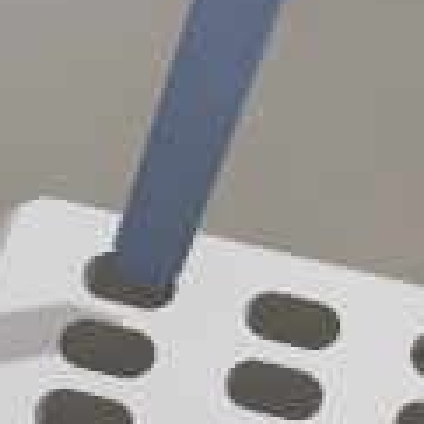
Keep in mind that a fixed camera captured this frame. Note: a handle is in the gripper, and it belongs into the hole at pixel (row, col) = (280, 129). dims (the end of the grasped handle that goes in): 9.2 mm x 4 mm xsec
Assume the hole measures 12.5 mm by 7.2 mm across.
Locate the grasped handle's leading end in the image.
[140, 277]
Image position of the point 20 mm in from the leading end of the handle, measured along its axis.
[178, 169]
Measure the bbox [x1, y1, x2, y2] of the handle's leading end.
[120, 264, 161, 290]
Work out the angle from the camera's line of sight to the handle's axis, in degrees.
41
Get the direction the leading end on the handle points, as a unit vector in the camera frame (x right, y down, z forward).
[-0.24, 0.62, 0.75]
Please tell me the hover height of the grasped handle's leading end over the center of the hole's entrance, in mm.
7.8
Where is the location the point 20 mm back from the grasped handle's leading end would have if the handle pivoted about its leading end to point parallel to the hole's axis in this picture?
[142, 185]
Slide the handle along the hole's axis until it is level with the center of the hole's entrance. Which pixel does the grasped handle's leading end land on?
[140, 309]
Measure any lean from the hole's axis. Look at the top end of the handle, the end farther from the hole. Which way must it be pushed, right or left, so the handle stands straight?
Left
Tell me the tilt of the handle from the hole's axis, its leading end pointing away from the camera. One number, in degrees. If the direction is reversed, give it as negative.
-8
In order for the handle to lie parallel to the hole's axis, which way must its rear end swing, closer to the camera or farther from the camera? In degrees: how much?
8° closer
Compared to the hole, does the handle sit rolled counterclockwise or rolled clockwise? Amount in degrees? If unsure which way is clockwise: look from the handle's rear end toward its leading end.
8° clockwise
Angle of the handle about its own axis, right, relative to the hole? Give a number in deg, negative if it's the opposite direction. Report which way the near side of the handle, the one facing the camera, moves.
-8
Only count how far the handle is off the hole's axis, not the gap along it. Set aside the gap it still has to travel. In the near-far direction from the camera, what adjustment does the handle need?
Move it farther from the camera.
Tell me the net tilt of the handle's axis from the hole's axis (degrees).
14
